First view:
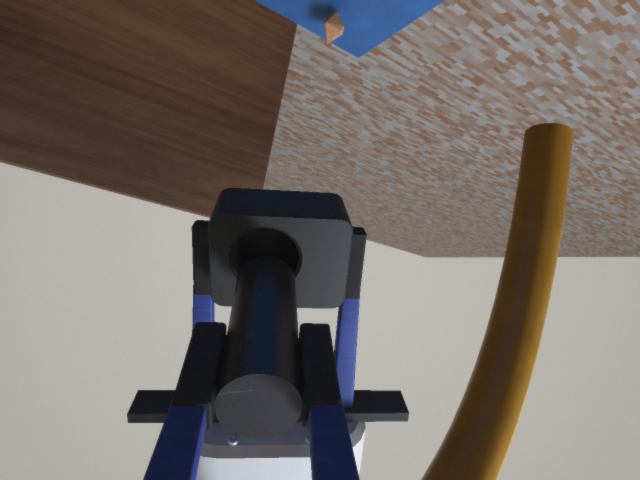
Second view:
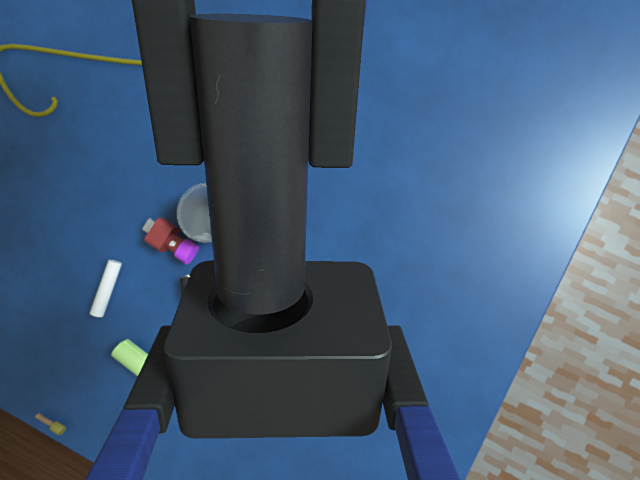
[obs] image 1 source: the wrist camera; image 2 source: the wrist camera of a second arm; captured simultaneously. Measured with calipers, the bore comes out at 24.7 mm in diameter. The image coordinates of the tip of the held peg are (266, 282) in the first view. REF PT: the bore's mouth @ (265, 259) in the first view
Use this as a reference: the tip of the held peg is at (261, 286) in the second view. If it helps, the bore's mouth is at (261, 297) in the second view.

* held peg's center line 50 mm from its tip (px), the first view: (260, 383)
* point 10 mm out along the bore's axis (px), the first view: (264, 273)
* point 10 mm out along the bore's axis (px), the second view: (259, 265)
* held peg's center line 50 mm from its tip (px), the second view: (253, 65)
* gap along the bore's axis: 7.4 mm
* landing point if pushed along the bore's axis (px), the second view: (261, 309)
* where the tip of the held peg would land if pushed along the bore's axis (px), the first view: (266, 272)

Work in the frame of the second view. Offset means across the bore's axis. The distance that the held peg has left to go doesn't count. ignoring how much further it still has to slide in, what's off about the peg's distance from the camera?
it's too close

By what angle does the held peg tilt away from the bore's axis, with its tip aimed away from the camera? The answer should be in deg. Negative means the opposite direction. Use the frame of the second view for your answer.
-0.1
